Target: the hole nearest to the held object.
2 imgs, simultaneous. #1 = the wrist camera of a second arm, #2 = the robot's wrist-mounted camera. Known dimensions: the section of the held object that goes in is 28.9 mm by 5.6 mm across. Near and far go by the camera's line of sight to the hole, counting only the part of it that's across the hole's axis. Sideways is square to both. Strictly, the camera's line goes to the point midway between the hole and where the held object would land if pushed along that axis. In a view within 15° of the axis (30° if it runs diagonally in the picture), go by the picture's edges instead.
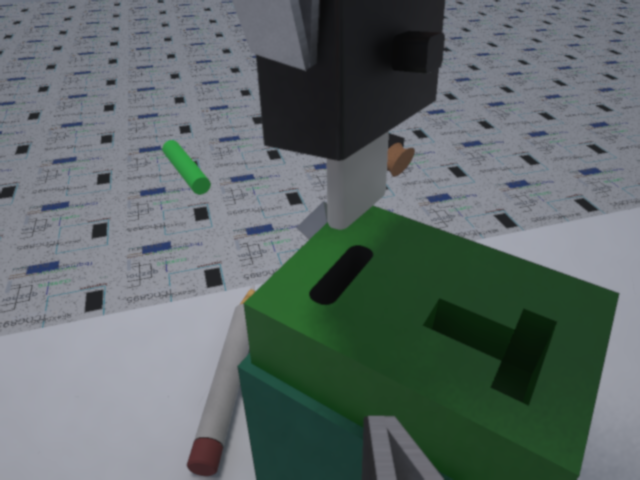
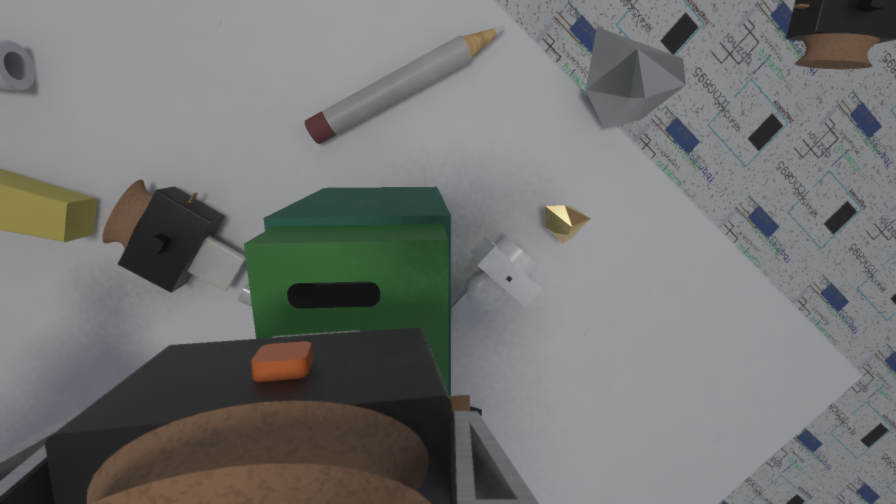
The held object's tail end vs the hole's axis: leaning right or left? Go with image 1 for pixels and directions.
Left
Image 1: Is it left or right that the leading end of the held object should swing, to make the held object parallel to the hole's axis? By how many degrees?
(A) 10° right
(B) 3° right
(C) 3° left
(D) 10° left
C
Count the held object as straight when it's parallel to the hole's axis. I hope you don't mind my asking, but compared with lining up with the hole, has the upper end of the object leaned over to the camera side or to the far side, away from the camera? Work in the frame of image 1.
Far side
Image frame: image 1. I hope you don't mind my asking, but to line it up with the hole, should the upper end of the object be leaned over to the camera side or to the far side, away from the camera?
Camera side
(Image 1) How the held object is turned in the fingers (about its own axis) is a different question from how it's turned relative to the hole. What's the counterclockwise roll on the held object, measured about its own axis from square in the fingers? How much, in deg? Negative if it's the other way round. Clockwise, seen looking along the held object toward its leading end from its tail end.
1
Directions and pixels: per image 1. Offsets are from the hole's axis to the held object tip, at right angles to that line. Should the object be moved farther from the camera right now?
Yes
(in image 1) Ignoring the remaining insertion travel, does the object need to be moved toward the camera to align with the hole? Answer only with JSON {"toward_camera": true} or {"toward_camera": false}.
{"toward_camera": false}
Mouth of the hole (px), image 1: (342, 273)
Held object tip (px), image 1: (358, 208)
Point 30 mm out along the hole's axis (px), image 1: (346, 200)
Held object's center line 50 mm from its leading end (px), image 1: (361, 27)
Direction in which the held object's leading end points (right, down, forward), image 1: [0.03, 0.86, 0.51]
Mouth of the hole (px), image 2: (334, 295)
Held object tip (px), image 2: (317, 341)
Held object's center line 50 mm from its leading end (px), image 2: (284, 435)
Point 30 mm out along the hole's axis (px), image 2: (315, 330)
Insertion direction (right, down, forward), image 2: [-0.07, -0.26, 0.96]
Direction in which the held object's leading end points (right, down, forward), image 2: [-0.18, -0.15, 0.97]
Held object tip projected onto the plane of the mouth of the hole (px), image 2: (334, 306)
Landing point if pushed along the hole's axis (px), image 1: (353, 277)
